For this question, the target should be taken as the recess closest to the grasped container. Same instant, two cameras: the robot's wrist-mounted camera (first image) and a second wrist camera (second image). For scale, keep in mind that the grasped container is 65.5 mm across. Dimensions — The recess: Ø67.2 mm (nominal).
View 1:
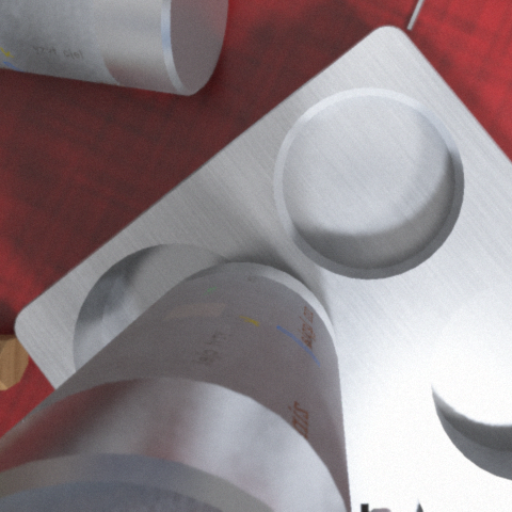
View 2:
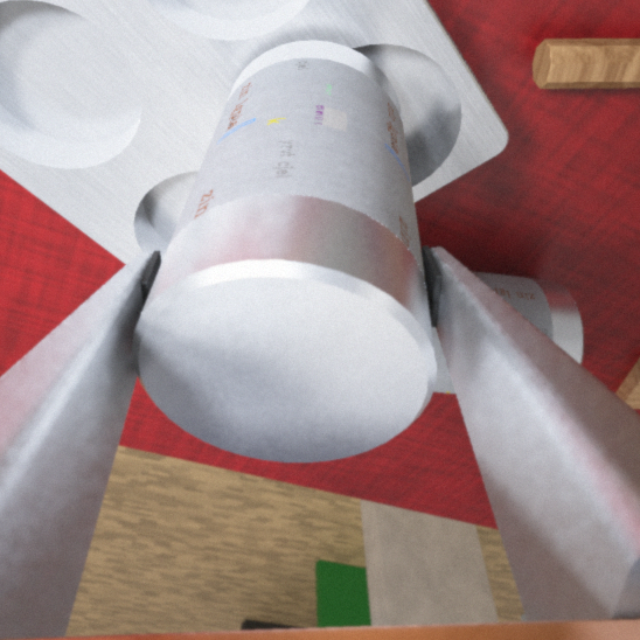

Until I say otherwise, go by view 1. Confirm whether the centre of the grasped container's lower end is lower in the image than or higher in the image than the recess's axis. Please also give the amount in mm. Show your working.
Leading end at [238, 361], recess at [171, 343]
Gap along the axis ≈ 5.6 mm
Pushed straight in, it lands at [242, 355]
Its miss has a component of 12.6 px down in the image
Scale that way ≈ 3.02 px/mm
Offset = 12.6 / 3.02 = 4.2 mm
Answer: 4.2 mm lower
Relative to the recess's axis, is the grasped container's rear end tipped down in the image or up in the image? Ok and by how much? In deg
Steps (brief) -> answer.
Leading end at [238, 361]
50 mm back along its center line: [206, 441]
If it were straight, that would be at [187, 436]
The difference has a component of 5.2 px down in the image
At about 4.4 px/mm, that's 5.2 / 4.4 = 1.2 mm
Its rear end leans asin(1.2 / 50) = 1° that way, so its leading end points up in the image
Answer: 1° down
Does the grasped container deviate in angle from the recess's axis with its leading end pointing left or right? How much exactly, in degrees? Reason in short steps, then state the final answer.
Leading end at [238, 361]
50 mm back along its center line: [206, 441]
If it were straight, that would be at [187, 436]
The difference has a component of 18.5 px right
At about 4.24 px/mm, that's 18.5 / 4.24 = 4.4 mm
Its rear end leans asin(4.4 / 50) = 5° that way, so its leading end points left
Answer: 5° left
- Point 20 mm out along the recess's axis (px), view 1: [147, 364]
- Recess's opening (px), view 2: [374, 127]
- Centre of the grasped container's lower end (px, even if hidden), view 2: [313, 124]
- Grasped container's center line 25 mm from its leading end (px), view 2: [309, 158]
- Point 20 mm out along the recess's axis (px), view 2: [380, 155]
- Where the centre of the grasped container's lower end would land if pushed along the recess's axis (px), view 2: [313, 117]
